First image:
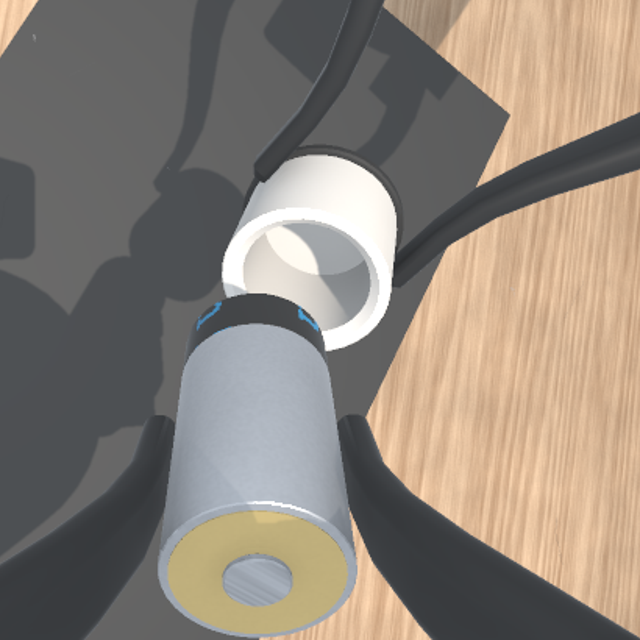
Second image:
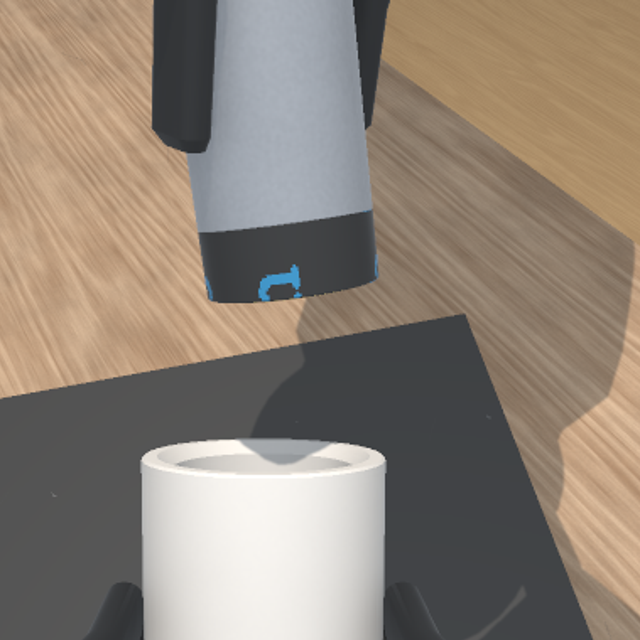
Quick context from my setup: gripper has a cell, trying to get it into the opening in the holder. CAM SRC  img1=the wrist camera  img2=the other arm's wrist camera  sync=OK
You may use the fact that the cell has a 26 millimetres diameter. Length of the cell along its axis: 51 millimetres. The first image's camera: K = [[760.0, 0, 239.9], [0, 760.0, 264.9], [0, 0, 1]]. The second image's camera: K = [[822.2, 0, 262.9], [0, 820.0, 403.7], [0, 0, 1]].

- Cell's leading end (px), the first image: (255, 351)
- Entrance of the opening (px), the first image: (304, 284)
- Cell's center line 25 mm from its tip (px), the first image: (256, 443)
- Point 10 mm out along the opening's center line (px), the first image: (296, 311)
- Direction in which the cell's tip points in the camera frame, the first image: [0.01, -0.48, 0.88]
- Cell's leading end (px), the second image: (292, 288)
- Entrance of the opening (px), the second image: (263, 454)
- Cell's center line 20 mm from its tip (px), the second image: (276, 152)
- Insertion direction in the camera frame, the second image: [0.00, 1.00, 0.09]
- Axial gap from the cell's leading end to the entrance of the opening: 2.5 cm
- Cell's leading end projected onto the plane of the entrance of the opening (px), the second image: (292, 451)
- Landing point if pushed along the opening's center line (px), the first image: (278, 280)
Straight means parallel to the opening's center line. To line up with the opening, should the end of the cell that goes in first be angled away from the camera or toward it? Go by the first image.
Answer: toward
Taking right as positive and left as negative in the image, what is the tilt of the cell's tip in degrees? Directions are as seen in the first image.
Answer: -11.0°
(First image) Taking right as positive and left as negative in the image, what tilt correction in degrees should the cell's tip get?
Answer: 11.0°
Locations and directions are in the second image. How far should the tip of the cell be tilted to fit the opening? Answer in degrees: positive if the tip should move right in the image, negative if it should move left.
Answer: -7.3°
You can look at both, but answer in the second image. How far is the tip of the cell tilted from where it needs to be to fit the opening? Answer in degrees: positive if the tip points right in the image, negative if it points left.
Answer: +7.3°
